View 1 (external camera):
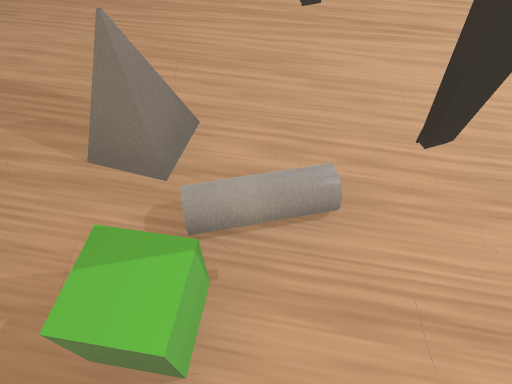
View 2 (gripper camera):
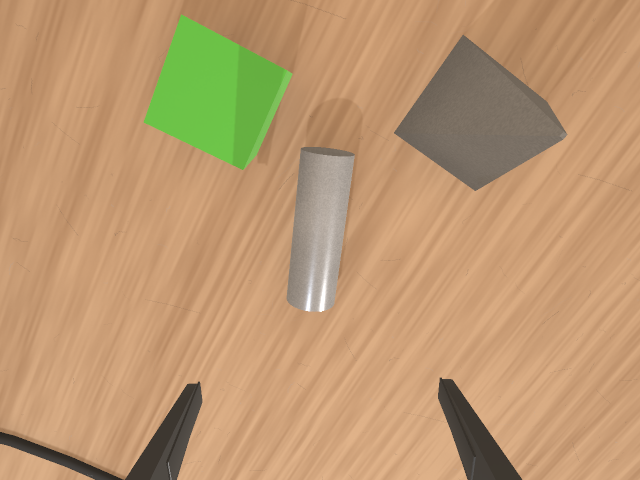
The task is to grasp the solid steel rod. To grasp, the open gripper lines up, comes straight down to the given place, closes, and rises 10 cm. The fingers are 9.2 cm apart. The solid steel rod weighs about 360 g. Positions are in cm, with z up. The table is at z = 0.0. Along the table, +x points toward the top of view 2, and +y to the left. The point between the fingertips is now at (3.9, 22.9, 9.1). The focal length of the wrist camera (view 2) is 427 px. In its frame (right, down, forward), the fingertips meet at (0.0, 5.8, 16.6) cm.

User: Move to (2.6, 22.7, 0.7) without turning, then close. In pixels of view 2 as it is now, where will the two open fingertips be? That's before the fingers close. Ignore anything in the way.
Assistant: (243, 313) and (400, 311)

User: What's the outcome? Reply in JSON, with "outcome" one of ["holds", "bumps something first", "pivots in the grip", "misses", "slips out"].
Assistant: {"outcome": "misses"}
